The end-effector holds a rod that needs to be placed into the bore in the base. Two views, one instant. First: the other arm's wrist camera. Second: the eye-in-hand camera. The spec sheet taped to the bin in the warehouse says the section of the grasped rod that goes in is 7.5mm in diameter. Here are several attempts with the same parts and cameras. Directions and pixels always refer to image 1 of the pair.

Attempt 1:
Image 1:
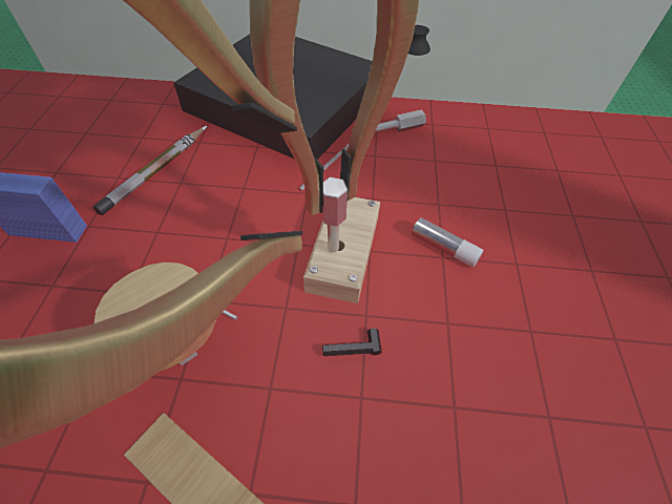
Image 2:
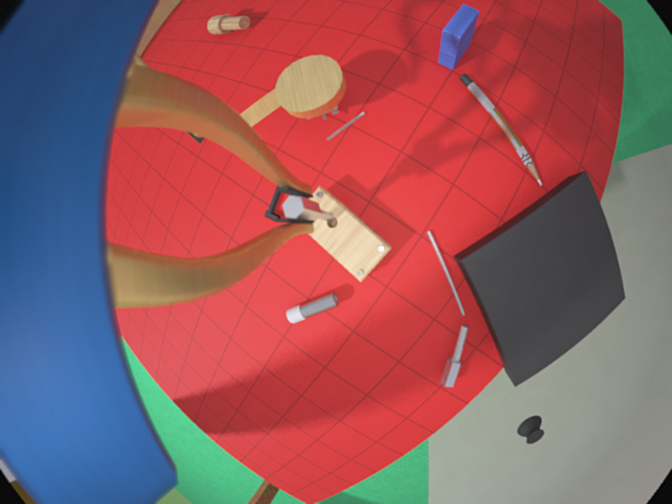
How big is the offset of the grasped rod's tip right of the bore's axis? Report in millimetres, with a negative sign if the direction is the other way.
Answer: -3.1
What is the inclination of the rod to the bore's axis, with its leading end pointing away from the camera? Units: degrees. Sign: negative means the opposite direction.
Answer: 5
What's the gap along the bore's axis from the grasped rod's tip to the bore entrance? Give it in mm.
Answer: 1.0 mm

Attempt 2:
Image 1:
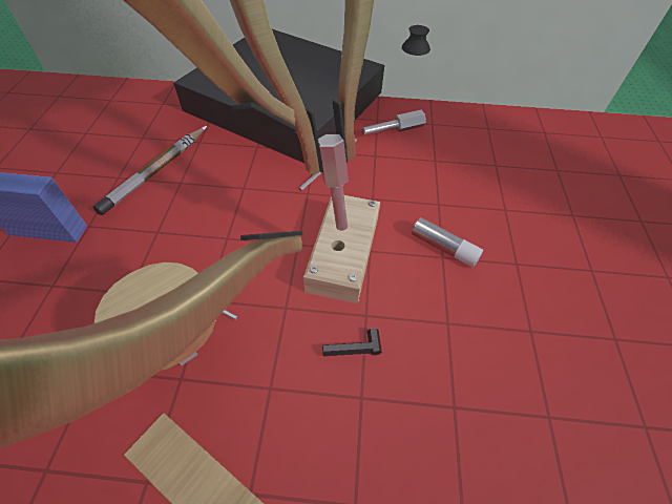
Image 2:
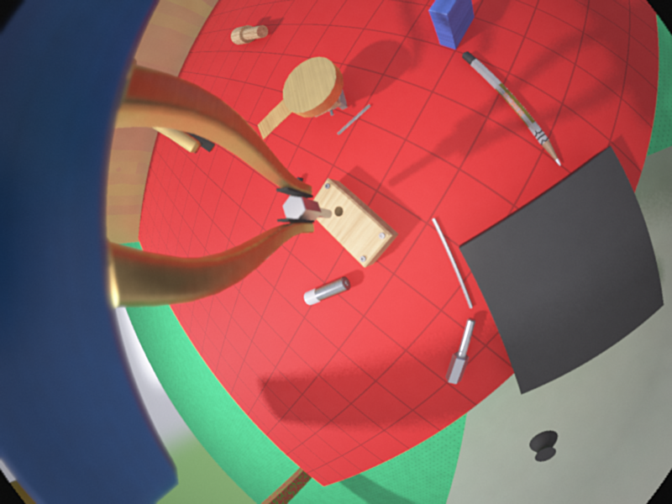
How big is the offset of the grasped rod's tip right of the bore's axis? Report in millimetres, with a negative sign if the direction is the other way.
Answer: 2.2
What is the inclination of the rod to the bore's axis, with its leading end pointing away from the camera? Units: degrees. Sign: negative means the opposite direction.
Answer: -11
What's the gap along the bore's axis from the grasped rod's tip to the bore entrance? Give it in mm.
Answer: 17.0 mm
